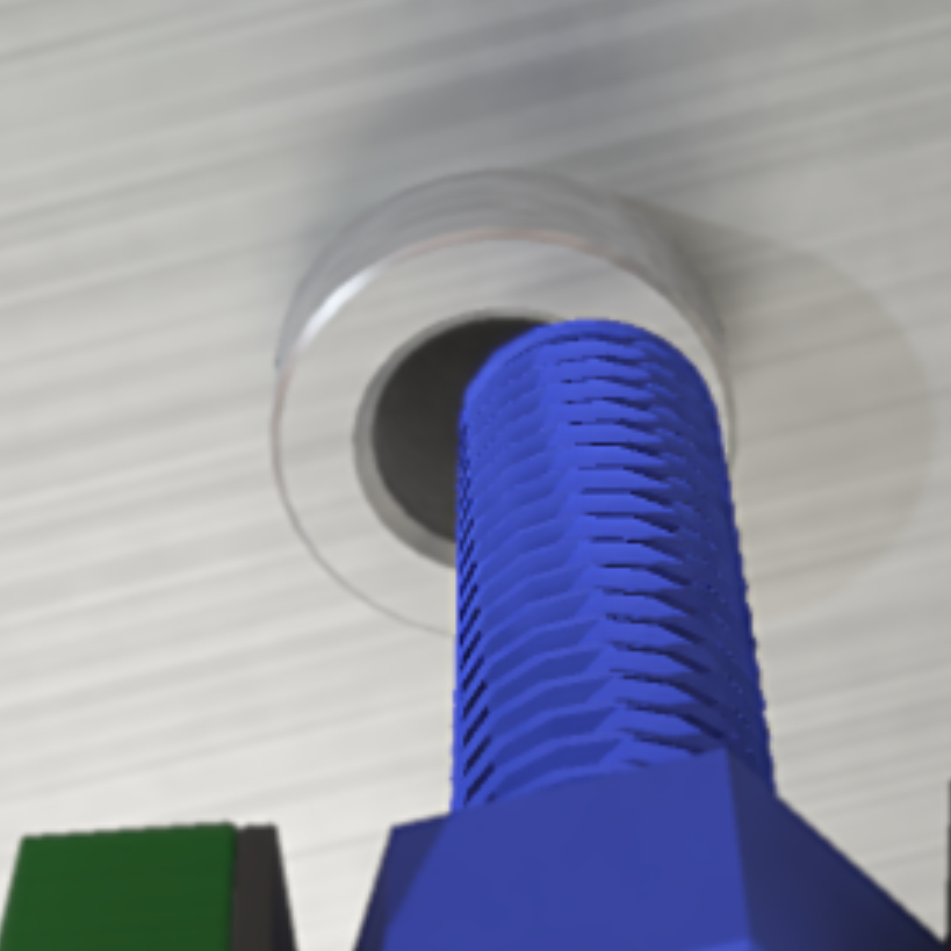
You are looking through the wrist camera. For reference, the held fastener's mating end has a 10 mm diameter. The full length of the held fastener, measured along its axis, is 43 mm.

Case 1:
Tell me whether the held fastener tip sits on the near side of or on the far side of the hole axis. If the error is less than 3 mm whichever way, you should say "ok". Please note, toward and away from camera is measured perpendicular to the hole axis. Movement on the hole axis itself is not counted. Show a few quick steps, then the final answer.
Tip at [589, 431], hole at [504, 444]
Gap along the axis ≈ 9.1 mm
Pushed straight in, it lands at [579, 323]
Its miss has a component of 115.3 px to the near side
Scale that way ≈ 22.24 px/mm
Offset = 115.3 / 22.24 = 5.2 mm
So: near side
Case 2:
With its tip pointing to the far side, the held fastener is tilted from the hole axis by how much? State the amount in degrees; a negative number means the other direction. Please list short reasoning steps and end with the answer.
Tip at [589, 431]
30 mm back along its center line: [622, 936]
If it were straight, that would be at [639, 939]
The difference has a component of 4.2 px to the near side
At about 29.37 px/mm, that's 4.2 / 29.37 = 0.1 mm
Its rear end leans asin(0.1 / 30) = 0° that way
So: 0
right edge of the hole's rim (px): [637, 434]
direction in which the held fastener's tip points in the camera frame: [-0.03, -0.37, 0.93]
